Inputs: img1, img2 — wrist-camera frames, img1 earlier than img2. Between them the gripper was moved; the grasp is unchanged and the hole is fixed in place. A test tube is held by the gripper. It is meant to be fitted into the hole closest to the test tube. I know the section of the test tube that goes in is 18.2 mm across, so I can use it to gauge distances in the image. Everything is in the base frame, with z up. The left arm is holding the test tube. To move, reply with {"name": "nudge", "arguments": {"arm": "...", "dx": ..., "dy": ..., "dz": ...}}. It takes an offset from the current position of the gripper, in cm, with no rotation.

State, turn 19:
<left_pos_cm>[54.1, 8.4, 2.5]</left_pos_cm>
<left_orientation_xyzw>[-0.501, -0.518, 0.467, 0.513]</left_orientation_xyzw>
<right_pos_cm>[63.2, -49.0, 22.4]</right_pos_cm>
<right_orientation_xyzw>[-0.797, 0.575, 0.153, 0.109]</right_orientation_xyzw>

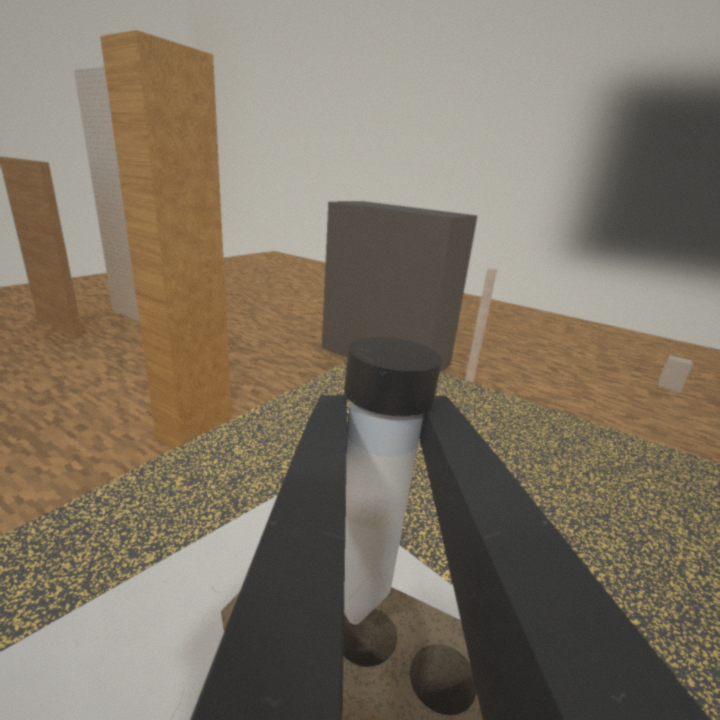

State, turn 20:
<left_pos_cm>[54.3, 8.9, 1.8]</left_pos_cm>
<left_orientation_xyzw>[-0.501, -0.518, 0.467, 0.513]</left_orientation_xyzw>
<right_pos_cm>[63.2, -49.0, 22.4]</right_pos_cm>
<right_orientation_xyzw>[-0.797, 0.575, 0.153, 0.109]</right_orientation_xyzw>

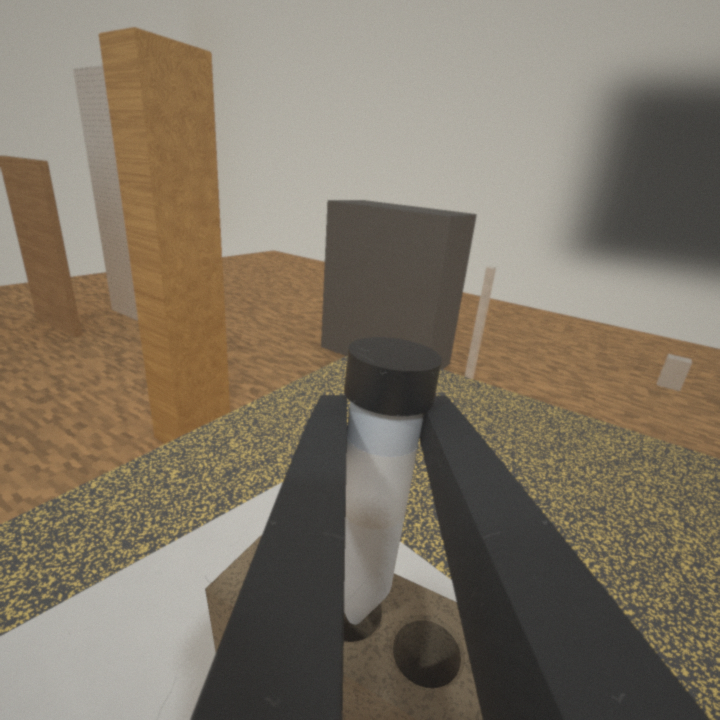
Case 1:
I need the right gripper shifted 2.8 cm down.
{"name": "nudge", "arguments": {"arm": "right", "dx": 0.0, "dy": 0.0, "dz": -2.8}}
